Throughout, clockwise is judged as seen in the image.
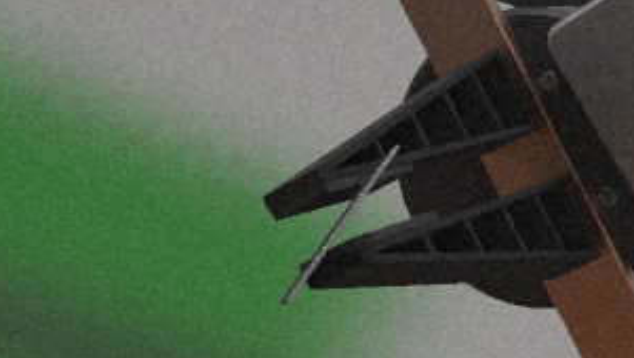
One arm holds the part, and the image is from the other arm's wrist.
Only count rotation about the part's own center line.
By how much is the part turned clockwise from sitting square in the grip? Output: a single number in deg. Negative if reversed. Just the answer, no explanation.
-31.5

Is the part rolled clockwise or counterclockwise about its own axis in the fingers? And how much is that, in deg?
counterclockwise, 31.5°

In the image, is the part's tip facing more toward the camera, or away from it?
toward
